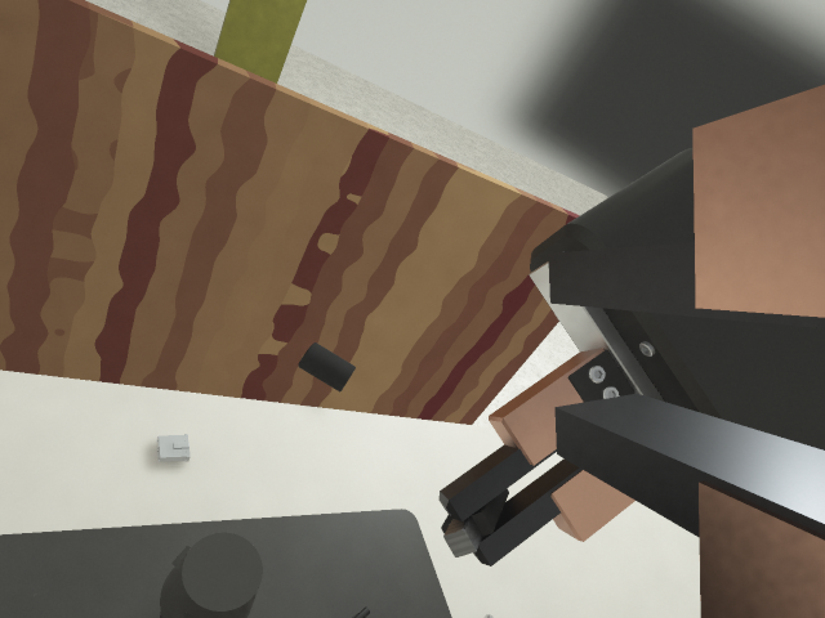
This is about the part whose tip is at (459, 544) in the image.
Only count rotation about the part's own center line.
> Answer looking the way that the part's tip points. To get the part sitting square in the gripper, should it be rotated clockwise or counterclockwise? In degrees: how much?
clockwise, 4°
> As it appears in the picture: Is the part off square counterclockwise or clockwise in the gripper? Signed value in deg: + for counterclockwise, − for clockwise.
-4
